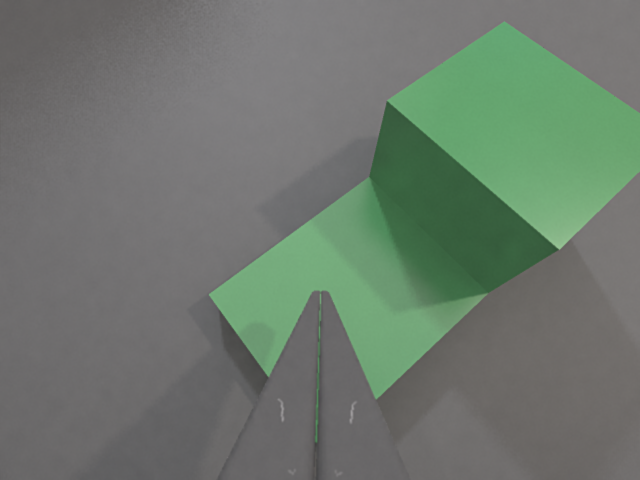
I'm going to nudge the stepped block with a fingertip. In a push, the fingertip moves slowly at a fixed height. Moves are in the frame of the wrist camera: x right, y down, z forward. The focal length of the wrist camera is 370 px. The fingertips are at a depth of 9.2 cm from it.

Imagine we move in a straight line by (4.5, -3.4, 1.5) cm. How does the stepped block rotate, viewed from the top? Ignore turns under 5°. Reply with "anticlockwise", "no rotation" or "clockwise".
no rotation

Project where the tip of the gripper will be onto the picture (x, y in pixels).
(477, 173)

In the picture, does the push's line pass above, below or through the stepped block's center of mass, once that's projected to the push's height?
Through it
